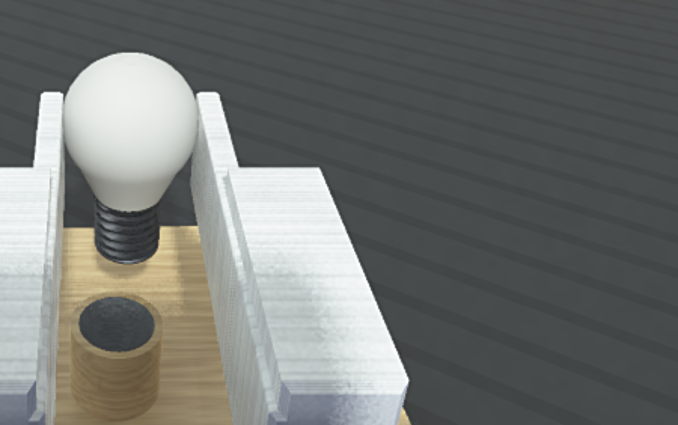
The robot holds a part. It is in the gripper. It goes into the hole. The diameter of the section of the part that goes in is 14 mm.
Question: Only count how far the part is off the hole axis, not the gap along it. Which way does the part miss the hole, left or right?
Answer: right
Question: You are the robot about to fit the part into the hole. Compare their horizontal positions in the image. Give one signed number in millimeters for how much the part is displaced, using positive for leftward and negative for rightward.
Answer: -1 mm
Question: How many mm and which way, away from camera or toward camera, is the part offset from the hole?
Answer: 15 mm away from the camera.
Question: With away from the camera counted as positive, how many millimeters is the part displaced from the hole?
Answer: 15 mm
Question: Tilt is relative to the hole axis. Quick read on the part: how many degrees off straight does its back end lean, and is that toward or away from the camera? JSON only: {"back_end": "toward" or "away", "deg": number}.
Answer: {"back_end": "toward", "deg": 2}
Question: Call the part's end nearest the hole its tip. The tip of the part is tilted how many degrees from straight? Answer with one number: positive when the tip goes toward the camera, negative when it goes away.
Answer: -2°
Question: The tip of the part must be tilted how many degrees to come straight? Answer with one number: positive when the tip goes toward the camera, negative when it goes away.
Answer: +2°
